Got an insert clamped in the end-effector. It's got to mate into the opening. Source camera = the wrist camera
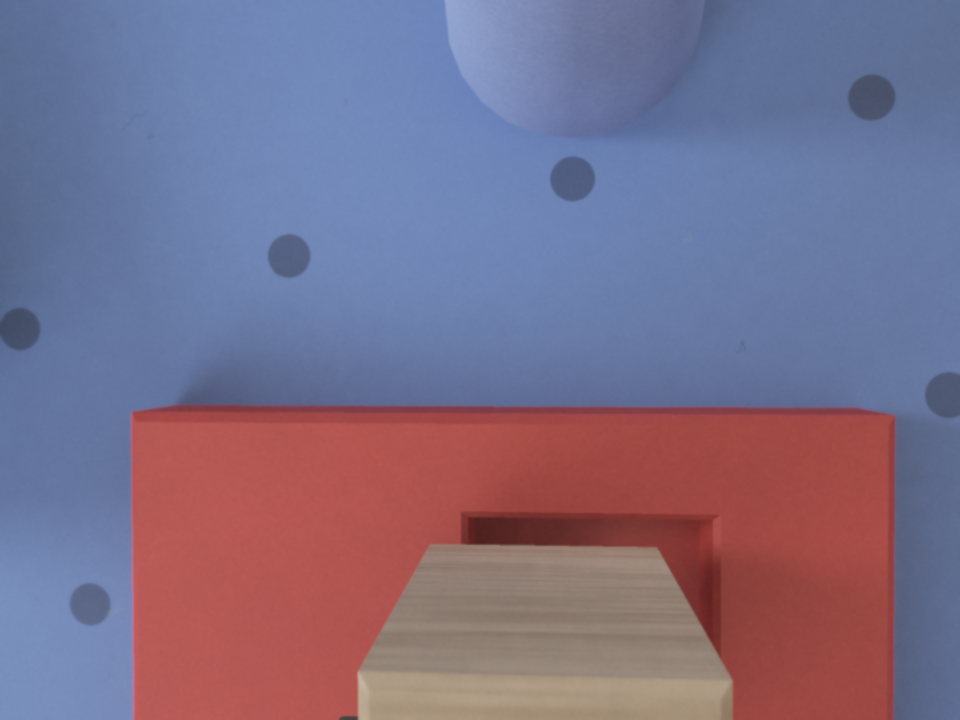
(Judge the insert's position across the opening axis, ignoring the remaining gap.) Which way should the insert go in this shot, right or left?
It should go right.
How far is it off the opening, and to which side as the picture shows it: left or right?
7.0 mm to the left
